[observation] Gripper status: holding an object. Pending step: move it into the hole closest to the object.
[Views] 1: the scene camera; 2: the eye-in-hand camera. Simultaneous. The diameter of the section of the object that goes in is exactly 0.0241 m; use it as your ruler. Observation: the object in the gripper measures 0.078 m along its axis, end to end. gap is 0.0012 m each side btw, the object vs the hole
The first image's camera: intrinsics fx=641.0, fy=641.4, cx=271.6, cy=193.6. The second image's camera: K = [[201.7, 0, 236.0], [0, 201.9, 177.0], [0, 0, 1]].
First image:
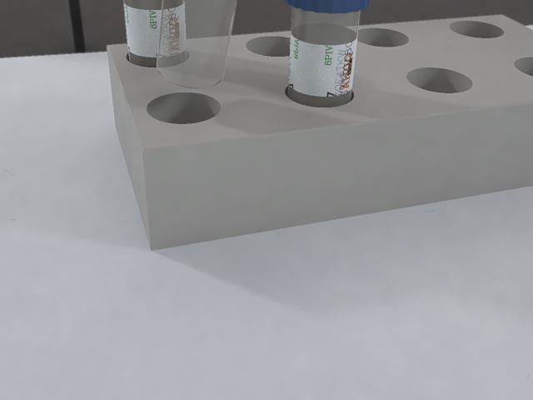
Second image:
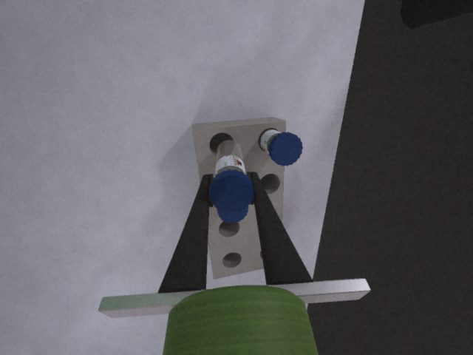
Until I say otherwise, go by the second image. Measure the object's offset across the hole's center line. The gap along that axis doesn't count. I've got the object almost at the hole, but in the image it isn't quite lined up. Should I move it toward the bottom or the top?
top
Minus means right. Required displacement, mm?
5.3 mm
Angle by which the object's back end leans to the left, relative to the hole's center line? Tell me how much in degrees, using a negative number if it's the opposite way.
8.9
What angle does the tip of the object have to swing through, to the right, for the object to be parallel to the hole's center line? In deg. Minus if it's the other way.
-8.9
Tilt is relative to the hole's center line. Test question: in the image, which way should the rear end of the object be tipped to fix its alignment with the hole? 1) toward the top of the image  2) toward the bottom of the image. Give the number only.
1
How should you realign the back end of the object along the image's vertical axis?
Tilt it up
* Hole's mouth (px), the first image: (183, 107)
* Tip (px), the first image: (190, 72)
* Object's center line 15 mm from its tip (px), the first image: (195, 33)
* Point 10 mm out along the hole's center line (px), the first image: (182, 81)
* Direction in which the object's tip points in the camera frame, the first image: [-0.19, 0.76, 0.63]
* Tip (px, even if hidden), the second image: (229, 151)
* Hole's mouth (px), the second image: (222, 145)
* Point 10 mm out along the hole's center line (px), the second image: (223, 147)
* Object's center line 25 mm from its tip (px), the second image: (229, 161)
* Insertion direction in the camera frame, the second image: [-0.21, -0.37, 0.90]
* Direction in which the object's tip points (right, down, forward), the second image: [-0.05, -0.49, 0.87]
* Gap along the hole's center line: 0.0110 m
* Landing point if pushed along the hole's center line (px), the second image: (227, 148)
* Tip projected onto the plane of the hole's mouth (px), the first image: (191, 100)
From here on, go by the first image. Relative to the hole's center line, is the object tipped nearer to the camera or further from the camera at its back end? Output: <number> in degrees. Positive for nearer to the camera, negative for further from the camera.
7.9
